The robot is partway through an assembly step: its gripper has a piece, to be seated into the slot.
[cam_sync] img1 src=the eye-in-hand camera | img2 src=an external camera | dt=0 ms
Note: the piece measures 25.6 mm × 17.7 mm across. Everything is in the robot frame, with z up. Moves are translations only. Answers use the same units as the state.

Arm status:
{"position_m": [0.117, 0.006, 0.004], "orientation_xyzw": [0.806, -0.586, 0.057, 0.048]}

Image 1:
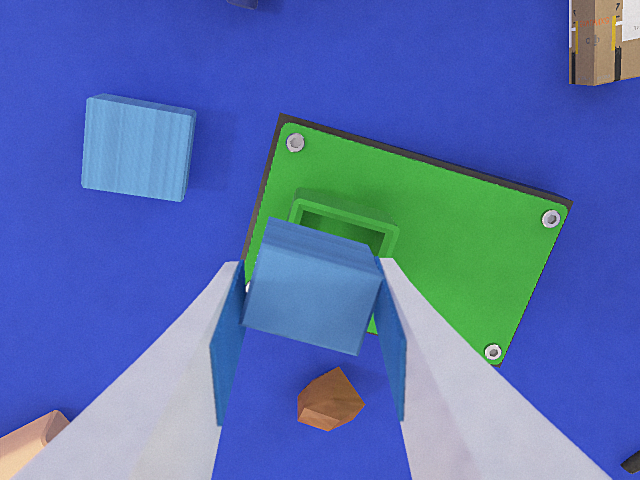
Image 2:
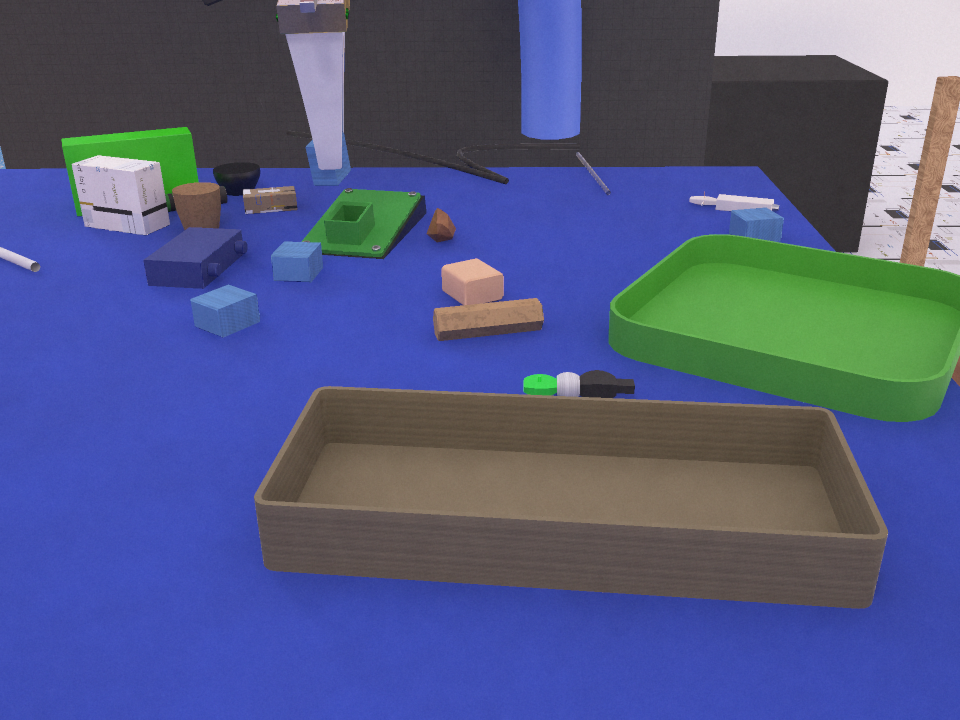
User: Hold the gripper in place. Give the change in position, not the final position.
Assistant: [0.000, 0.000, 0.000]
